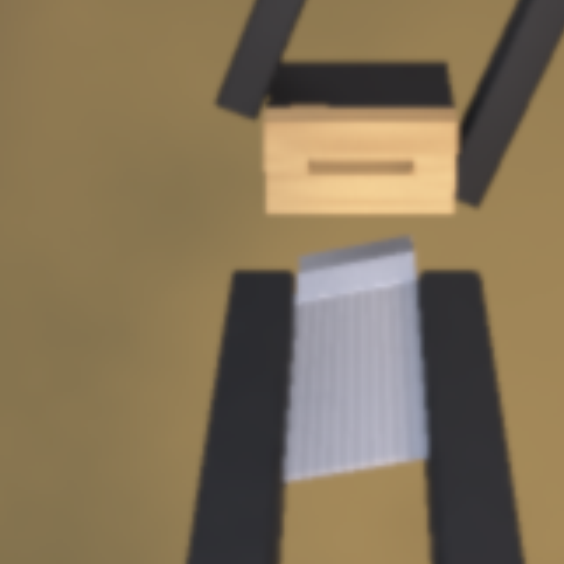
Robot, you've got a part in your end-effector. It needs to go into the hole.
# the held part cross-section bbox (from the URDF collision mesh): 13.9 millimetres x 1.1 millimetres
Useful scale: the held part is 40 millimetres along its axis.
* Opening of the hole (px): (360, 168)

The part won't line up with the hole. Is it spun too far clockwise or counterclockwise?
It's spun 13° too far counterclockwise.

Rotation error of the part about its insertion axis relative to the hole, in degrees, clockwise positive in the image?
-13
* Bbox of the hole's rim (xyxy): [308, 161, 412, 175]
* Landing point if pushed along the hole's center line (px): (357, 143)

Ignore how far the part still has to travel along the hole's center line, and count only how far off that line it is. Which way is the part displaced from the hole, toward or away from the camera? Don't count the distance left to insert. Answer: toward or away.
toward
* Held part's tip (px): (356, 249)
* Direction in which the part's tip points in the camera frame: [-0.01, -0.56, 0.83]

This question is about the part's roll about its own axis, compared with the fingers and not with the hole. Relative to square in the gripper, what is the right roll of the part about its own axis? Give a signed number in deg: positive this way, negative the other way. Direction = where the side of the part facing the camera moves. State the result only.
-13

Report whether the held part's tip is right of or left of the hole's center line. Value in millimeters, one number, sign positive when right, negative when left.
-0.5
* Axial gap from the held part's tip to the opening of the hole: 30.0 mm
